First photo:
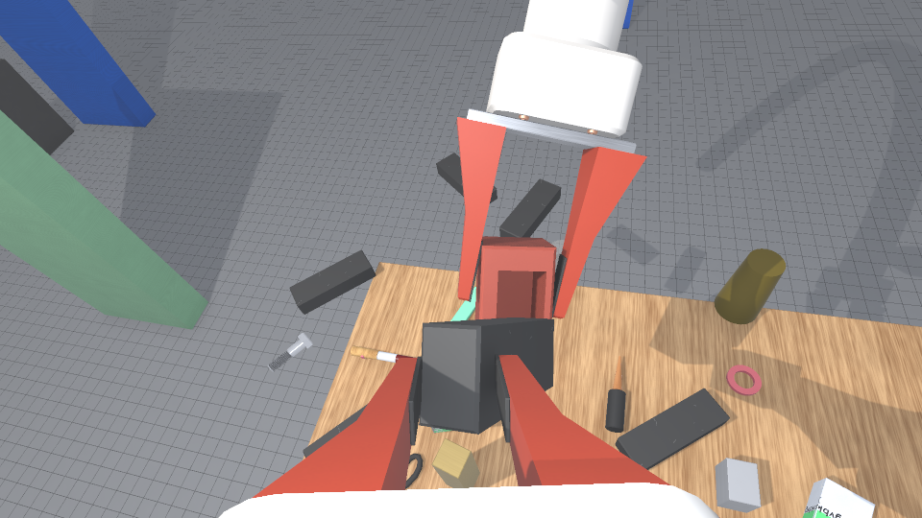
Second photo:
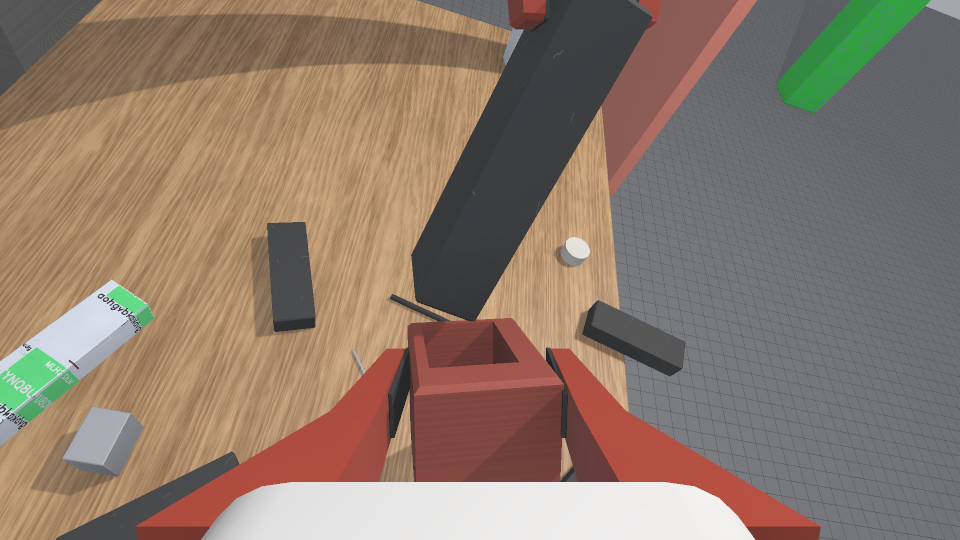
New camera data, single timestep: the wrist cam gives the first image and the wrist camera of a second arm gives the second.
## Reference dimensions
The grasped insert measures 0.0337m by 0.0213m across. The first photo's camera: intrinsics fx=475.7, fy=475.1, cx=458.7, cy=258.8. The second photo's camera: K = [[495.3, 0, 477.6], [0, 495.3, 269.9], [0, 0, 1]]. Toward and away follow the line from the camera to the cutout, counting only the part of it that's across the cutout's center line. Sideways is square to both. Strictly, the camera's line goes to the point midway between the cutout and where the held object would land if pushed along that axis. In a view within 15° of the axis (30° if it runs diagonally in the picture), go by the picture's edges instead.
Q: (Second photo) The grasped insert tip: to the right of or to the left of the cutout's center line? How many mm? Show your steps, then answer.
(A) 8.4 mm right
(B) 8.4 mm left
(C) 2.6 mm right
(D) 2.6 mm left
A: Tip at (439, 288), cutout at (465, 341)
Gap along the axis ≈ 12.6 mm
Pushed straight in, it lands at (440, 322)
Its miss has a component of 25.0 px to the left
Scale that way ≈ 2.96 px/mm
Offset = 25.0 / 2.96 = 8.4 mm
Answer: B
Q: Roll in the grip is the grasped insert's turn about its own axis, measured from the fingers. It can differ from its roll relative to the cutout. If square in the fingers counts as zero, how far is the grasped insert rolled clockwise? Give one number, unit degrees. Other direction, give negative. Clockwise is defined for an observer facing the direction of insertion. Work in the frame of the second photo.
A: 4
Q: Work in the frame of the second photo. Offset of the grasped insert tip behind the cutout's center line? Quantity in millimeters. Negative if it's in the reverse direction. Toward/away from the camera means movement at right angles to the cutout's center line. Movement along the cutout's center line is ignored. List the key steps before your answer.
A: The second photo: tip at (439, 288), cutout at (465, 341)
The first photo: tip at (533, 350), cutout at (520, 305)
Let g be the gap along the axis, d the offset away from the second photo's camera, and s the offset to the right in the second photo
s ≈ -8.4 mm
In the second photo it looks 18.5 mm out along the axis: 0.94 g + 0.35 d + 0.01 s = 18.5
In the first photo it looks 23.6 mm out along the axis: 0.3 g + 0.77 d - 0.56 s = 23.6
Solving: g = 12.4 mm, d = 19.7 mm
Answer: 19.7
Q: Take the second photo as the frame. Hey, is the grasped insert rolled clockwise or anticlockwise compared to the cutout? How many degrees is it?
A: anticlockwise, 3°
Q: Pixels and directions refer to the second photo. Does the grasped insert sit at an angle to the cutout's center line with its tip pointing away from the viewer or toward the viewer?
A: away
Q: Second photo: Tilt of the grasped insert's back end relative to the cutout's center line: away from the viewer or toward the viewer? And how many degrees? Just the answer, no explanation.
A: toward, 12°
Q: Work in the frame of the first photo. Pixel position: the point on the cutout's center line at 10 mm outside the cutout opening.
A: (523, 310)
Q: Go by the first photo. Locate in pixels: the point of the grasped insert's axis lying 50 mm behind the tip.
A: (502, 360)
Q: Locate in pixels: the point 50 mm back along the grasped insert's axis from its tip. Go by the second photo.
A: (508, 161)
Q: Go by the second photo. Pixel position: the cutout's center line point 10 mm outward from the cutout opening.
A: (465, 311)
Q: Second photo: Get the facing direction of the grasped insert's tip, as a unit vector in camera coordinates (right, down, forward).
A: [-0.46, 0.82, 0.34]
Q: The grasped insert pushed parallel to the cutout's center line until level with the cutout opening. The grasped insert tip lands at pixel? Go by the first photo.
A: (529, 342)
